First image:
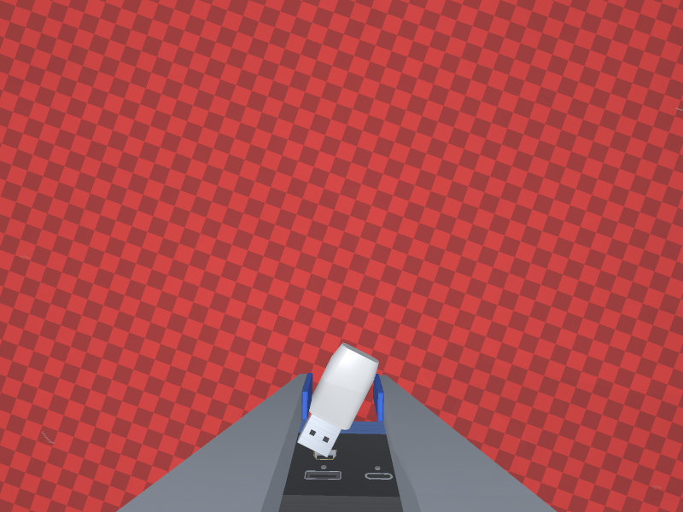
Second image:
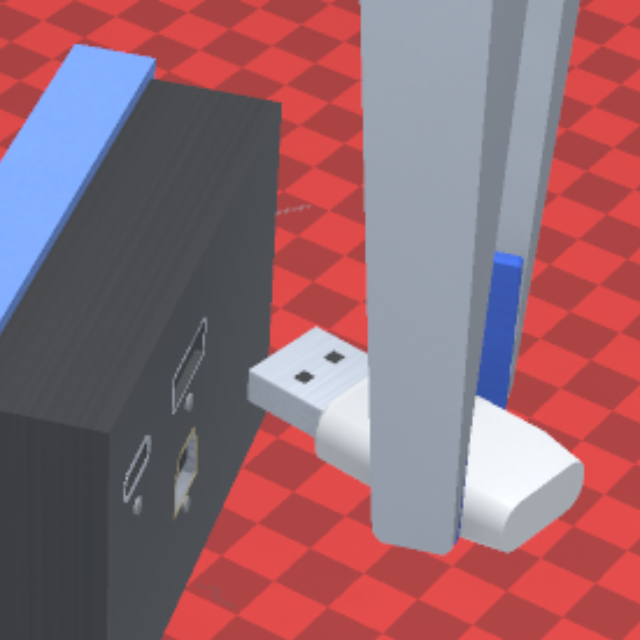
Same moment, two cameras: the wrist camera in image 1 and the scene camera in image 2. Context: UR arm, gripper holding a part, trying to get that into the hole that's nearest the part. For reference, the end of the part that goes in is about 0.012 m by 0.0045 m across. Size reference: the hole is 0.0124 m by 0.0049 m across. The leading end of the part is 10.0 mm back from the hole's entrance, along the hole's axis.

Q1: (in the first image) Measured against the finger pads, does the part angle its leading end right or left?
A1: left
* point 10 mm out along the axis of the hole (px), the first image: [323, 447]

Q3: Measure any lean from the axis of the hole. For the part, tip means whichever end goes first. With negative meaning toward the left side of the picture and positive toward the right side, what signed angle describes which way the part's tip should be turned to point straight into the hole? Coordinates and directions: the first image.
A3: +26°

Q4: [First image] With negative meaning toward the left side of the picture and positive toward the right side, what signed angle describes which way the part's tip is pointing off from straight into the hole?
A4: -26°
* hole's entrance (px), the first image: [322, 475]

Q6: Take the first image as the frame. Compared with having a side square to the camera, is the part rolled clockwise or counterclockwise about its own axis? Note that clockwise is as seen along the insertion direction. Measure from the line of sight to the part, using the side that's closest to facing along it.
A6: counterclockwise
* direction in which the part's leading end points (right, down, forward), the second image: [-0.75, -0.46, 0.48]

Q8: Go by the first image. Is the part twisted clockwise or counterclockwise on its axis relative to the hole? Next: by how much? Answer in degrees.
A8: 0°
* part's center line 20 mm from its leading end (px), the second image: [414, 436]
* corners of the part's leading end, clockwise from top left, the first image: [298, 437], [327, 451], [327, 458], [296, 442]

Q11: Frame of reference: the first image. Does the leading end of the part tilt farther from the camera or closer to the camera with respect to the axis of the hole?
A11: farther
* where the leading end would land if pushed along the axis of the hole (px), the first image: [312, 475]
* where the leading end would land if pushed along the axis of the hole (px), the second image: [198, 345]
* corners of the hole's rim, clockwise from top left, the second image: [204, 318], [203, 352], [172, 413], [173, 379]
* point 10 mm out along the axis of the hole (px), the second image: [272, 382]
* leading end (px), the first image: [312, 447]
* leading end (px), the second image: [281, 362]
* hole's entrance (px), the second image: [188, 365]
